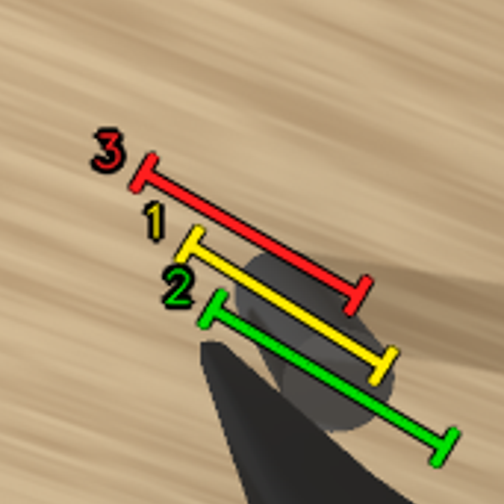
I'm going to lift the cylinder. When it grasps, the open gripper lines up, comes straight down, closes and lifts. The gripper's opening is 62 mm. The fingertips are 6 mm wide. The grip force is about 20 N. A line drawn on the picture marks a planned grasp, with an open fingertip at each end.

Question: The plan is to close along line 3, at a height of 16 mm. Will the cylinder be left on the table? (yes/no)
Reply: yes
